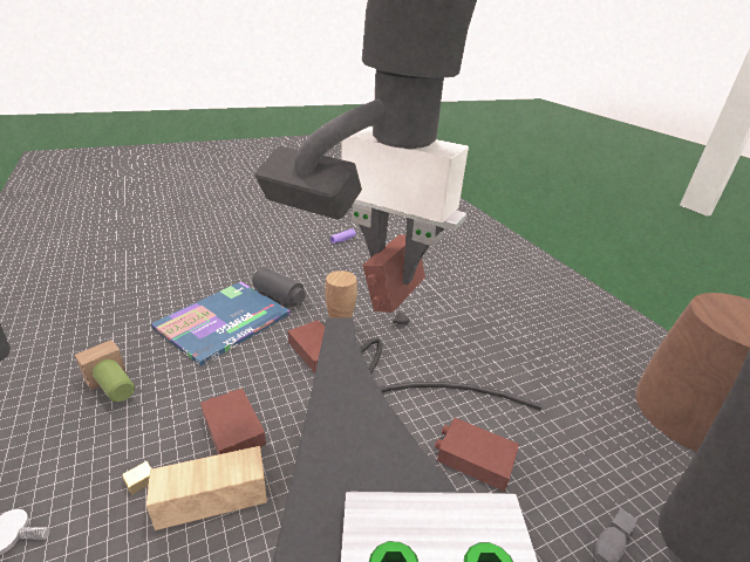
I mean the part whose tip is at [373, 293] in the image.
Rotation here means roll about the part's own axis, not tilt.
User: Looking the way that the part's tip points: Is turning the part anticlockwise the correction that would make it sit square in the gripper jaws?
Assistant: yes

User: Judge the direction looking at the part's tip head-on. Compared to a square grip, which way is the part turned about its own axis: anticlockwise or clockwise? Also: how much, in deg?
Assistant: anticlockwise, 17°
